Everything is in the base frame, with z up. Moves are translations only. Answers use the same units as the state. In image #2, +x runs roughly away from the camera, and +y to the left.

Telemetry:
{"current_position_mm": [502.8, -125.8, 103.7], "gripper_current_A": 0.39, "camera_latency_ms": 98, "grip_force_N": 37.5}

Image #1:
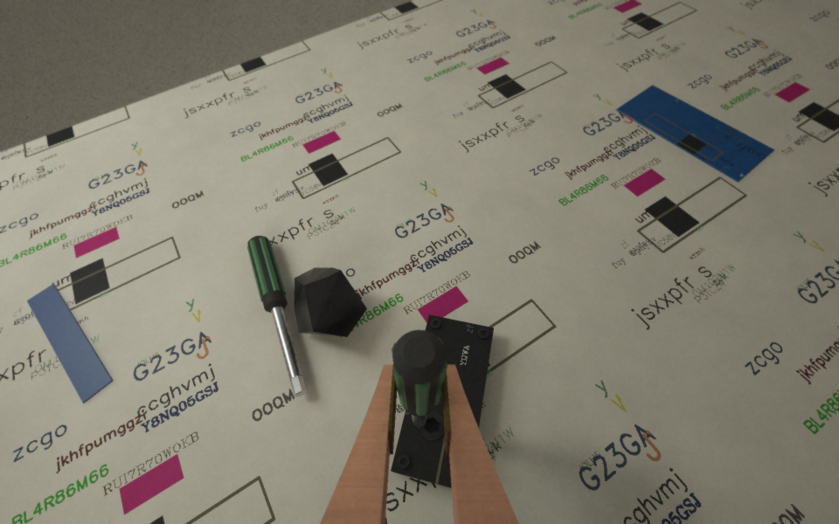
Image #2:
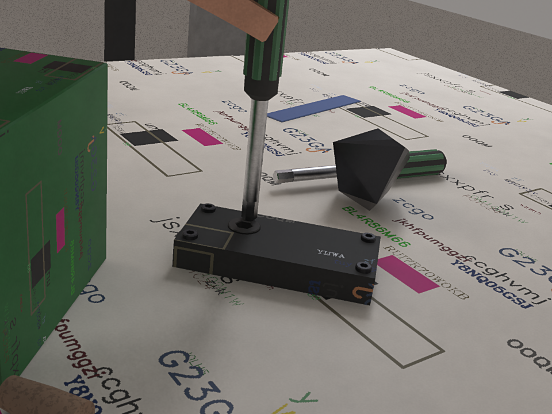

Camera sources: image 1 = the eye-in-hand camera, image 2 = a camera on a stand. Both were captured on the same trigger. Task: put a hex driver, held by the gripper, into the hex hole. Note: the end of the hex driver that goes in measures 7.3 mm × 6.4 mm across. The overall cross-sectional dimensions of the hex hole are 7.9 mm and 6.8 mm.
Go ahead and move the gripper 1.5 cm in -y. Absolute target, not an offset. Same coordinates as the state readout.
[502.8, -140.8, 103.7]

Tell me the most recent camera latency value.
98 ms

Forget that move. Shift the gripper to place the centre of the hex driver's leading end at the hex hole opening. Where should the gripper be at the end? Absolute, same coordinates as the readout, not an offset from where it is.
[496.1, -123.9, 103.4]
